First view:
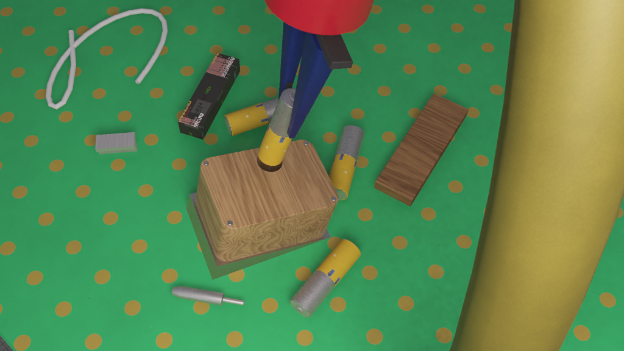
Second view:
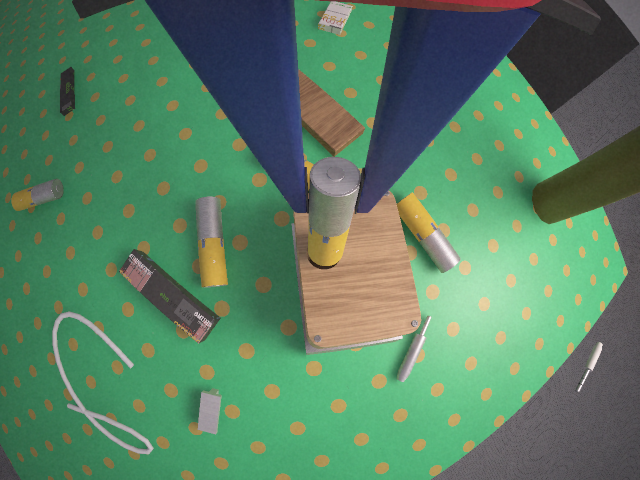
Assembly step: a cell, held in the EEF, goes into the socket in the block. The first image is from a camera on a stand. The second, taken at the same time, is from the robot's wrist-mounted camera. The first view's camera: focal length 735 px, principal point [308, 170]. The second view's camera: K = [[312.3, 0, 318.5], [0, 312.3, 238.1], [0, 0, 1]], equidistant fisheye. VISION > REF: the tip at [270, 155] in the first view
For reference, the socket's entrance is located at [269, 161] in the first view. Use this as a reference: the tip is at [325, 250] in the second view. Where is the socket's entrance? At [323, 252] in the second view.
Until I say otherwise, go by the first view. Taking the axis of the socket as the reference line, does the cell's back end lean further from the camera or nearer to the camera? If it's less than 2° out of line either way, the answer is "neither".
Further
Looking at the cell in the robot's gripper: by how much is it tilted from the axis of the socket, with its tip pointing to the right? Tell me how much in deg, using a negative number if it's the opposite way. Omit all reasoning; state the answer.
-5
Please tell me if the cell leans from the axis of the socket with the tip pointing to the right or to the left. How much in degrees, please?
5° left
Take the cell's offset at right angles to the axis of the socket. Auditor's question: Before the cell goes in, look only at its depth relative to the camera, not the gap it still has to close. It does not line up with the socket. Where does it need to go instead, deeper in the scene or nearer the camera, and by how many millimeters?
Deeper in the scene, 1.0 mm
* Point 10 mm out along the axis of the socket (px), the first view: [271, 154]
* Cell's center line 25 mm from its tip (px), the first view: [278, 136]
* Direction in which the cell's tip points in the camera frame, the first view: [-0.30, 0.61, 0.74]
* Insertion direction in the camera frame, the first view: [-0.20, 0.59, 0.78]
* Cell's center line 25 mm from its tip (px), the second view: [328, 229]
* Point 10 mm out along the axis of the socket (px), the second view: [324, 247]
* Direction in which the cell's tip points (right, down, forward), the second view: [-0.04, 0.46, 0.89]
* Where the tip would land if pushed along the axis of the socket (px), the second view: [324, 254]
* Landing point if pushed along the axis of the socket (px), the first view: [268, 162]
